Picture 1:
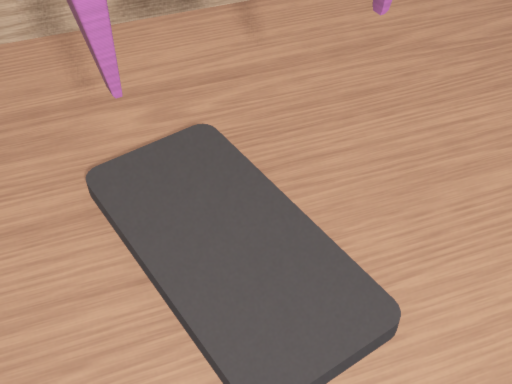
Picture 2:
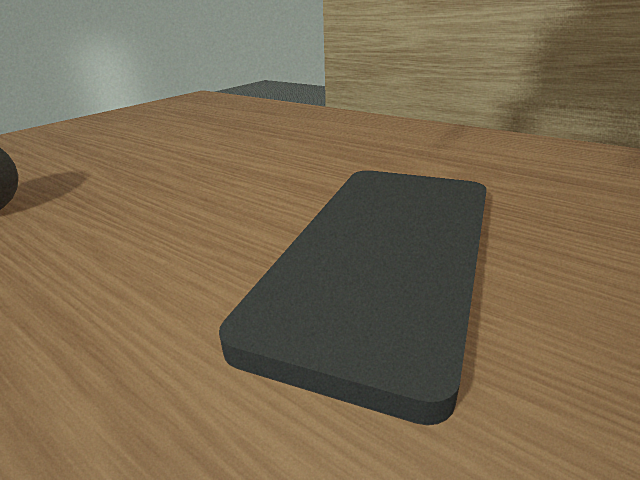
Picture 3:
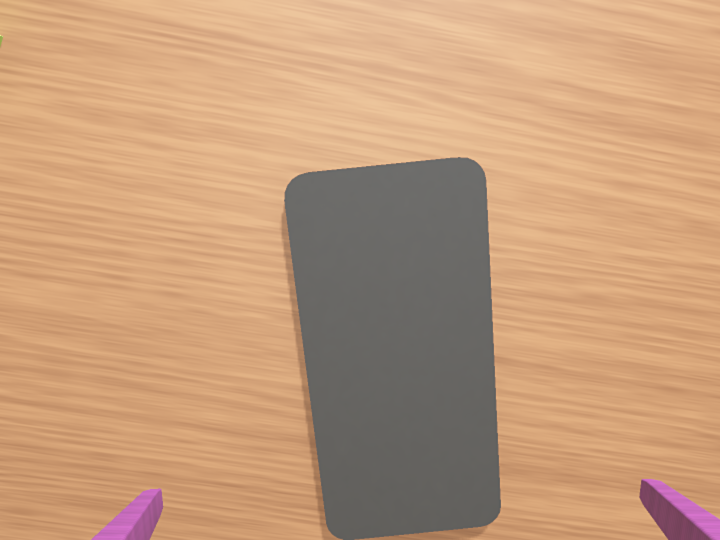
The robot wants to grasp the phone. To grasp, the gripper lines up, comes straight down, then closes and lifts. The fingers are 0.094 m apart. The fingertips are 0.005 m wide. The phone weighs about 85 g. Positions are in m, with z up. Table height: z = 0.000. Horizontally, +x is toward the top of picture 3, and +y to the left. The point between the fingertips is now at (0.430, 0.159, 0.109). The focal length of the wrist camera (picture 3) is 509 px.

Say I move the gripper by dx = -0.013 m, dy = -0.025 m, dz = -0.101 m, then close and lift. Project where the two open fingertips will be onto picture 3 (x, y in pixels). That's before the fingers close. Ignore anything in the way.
(319, 358) and (554, 355)

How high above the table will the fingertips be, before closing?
0.007 m

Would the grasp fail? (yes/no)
yes
